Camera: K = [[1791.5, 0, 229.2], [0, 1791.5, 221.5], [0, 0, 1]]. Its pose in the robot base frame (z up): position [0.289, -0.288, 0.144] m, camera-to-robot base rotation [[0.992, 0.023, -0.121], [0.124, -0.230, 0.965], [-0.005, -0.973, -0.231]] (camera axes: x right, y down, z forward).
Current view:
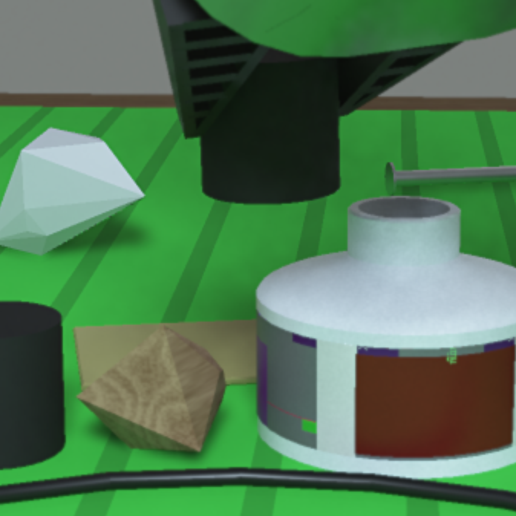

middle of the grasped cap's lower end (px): (271, 188)
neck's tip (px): (403, 207)
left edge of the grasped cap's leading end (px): (202, 190)
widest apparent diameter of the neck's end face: 108 px
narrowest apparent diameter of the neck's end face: 24 px
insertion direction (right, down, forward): [0.01, 0.97, 0.23]
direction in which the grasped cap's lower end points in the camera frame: [0.03, 0.97, 0.24]
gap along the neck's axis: 7.7 mm
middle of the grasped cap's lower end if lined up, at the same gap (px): (404, 174)
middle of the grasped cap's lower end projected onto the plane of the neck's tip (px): (271, 223)

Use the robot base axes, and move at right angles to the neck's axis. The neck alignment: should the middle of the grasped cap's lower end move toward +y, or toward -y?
+y

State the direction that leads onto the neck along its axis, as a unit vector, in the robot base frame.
[0.00, 0.00, -1.00]

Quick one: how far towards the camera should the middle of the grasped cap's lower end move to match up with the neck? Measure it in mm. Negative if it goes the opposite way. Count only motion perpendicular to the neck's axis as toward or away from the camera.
-16.1

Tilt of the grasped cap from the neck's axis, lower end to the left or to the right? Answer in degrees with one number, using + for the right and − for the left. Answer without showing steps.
2

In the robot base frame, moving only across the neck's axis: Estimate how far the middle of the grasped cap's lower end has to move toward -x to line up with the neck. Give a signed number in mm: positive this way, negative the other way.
-28.6

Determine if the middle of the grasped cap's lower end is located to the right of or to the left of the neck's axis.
left

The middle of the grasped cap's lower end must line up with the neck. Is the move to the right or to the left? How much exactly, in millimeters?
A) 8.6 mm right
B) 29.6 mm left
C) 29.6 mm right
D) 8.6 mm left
C
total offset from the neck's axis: 33.7 mm
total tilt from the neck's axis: 2°
